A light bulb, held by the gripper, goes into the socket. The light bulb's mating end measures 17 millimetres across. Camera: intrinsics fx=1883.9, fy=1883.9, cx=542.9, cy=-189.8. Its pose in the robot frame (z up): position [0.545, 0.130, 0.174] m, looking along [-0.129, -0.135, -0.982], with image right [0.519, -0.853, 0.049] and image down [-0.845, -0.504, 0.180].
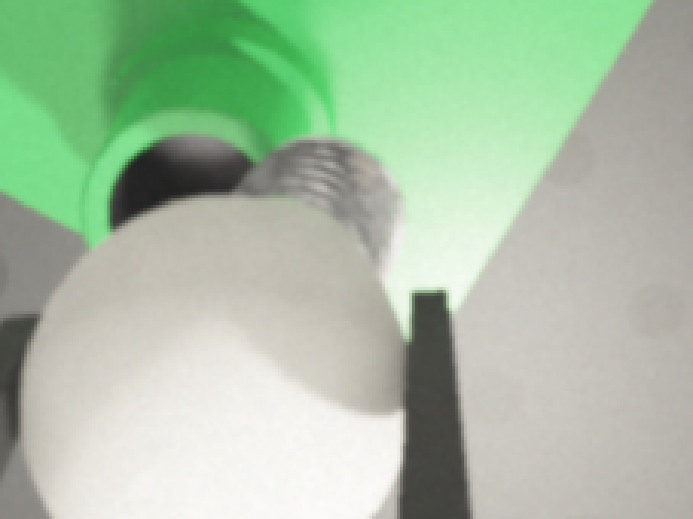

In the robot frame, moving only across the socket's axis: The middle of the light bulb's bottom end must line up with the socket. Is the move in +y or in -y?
+y

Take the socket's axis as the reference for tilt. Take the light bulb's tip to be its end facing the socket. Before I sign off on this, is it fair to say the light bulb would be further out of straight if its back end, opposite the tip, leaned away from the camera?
Yes

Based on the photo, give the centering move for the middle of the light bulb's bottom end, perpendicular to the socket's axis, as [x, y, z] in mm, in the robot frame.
[-10.9, 10.4, 0.0]

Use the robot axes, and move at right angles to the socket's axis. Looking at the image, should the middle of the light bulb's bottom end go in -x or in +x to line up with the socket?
-x

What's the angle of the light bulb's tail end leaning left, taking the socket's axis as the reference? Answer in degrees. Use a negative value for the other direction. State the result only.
+9

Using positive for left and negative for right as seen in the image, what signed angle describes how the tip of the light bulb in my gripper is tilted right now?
-9°

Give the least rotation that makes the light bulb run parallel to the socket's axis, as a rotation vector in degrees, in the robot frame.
[8, 6, 0]

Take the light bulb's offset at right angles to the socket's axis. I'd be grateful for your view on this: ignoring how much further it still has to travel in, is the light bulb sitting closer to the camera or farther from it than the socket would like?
closer

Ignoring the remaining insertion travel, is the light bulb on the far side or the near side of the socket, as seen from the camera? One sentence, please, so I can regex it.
It is on the near side.

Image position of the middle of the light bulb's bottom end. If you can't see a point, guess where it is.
(326, 210)

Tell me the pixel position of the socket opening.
(191, 213)

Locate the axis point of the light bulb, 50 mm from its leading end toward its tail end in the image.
(164, 487)

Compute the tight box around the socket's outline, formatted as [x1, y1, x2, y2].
[106, 133, 275, 291]

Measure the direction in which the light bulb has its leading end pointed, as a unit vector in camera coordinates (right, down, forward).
[0.12, -0.19, 0.97]

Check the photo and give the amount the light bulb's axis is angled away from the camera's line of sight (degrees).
27 deg

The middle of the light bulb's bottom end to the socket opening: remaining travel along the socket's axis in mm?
10 mm

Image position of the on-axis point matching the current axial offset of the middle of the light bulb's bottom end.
(178, 251)

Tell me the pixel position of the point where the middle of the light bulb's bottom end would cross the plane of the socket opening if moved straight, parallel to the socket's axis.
(332, 174)

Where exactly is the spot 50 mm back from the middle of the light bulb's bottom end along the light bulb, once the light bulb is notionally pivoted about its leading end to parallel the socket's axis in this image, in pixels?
(281, 480)
